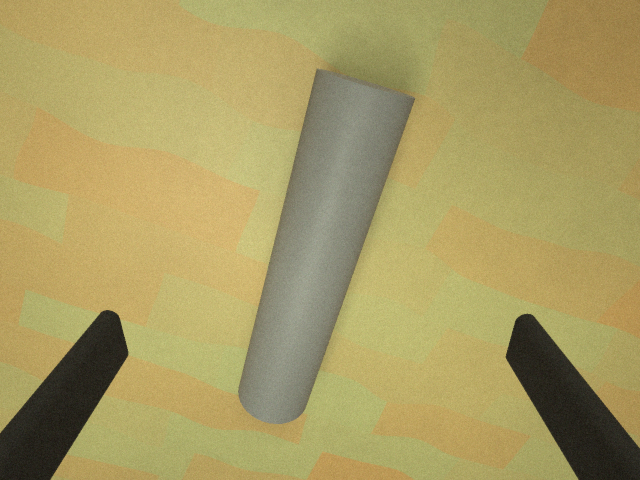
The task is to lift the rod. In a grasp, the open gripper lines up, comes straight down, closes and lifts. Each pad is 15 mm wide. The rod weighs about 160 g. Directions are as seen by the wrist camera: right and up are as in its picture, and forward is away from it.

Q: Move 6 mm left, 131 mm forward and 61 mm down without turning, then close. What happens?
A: It slips out as the fingers close.
